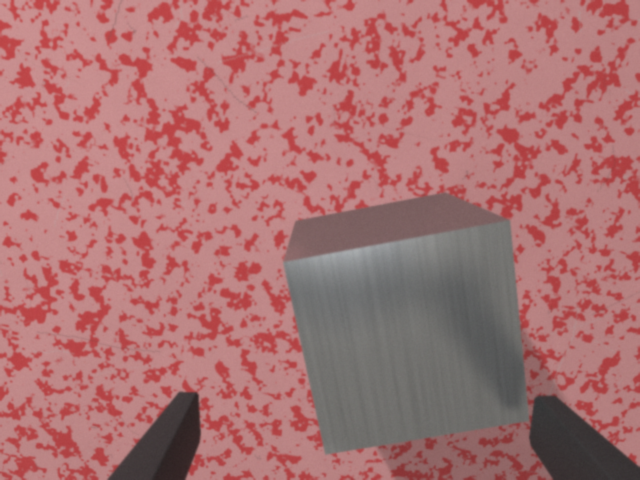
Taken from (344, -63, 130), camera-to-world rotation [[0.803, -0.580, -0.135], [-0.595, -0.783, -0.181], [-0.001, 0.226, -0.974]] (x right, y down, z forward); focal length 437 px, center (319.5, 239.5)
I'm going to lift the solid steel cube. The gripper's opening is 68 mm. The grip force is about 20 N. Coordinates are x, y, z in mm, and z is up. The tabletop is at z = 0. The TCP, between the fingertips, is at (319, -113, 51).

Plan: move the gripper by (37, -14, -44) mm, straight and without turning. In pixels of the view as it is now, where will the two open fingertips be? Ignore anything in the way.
(365, 293) and (593, 295)

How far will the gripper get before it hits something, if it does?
About 33 mm

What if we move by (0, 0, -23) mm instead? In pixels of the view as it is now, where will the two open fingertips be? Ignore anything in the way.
(223, 358) and (488, 360)

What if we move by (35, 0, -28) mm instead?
(334, 275) and (599, 278)

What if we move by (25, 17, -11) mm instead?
(249, 264) and (566, 268)

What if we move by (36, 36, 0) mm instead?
(226, 167) and (605, 172)

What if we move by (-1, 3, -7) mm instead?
(197, 389) and (508, 392)

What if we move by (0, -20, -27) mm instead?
(274, 404) and (523, 406)
